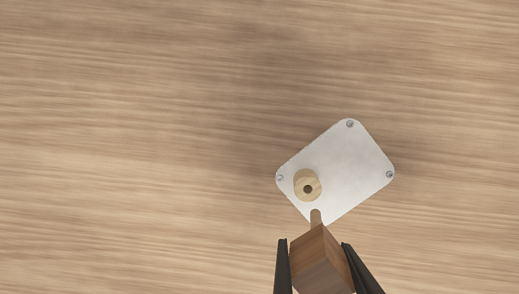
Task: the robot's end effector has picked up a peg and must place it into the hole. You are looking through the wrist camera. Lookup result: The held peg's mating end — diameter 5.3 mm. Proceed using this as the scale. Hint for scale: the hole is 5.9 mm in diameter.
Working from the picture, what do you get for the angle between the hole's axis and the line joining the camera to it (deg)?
24.5
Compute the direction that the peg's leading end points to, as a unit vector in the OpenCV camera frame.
[0.14, -0.24, 0.96]
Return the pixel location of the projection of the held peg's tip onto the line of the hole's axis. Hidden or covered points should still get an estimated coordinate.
[314, 219]
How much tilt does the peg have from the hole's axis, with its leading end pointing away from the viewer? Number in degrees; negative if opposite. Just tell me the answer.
2.1
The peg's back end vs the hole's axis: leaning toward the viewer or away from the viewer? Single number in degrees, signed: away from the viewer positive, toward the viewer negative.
-2.1
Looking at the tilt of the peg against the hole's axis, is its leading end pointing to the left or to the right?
right
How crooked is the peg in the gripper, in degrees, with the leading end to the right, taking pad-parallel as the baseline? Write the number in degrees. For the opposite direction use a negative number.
8.0
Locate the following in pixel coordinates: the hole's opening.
[307, 189]
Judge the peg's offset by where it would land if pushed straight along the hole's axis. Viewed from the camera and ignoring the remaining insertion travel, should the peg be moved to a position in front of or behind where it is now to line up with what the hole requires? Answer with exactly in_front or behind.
behind
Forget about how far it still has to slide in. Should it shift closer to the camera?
No
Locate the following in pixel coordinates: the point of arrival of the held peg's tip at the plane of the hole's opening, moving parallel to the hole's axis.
[308, 184]
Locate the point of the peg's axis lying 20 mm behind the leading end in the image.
[317, 236]
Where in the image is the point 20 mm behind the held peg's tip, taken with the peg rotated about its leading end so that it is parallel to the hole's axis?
[321, 237]
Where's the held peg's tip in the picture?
[315, 213]
